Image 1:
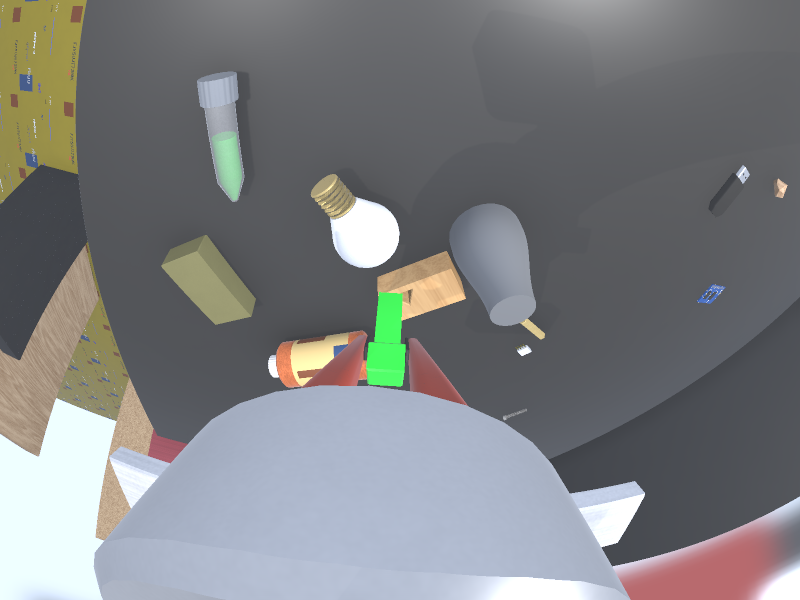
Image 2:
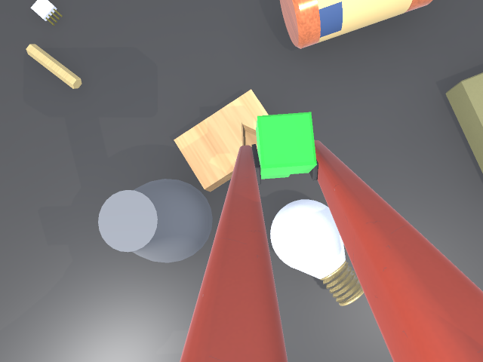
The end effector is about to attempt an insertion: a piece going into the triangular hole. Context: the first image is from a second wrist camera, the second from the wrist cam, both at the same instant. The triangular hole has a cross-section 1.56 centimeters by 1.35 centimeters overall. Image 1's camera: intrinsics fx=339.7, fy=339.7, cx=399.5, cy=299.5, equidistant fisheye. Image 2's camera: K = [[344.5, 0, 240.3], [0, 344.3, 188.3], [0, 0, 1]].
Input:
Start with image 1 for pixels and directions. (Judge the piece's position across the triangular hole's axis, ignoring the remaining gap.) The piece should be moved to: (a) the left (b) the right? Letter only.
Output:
b
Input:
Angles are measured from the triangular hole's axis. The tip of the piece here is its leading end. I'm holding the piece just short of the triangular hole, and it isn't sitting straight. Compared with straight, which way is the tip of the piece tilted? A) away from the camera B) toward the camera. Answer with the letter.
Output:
B
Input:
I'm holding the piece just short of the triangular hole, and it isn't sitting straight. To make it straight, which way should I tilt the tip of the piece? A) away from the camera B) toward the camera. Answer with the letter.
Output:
A
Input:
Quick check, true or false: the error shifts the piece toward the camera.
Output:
True
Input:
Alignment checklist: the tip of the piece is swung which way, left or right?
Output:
right
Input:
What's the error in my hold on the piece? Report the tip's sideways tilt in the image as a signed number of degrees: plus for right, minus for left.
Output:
6°
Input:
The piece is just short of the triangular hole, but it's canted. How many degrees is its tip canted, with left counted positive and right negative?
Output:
-6°
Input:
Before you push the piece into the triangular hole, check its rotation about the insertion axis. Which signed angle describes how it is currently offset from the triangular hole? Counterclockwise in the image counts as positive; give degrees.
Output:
-28°
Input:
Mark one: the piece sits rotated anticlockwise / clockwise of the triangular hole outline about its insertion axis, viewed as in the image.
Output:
clockwise
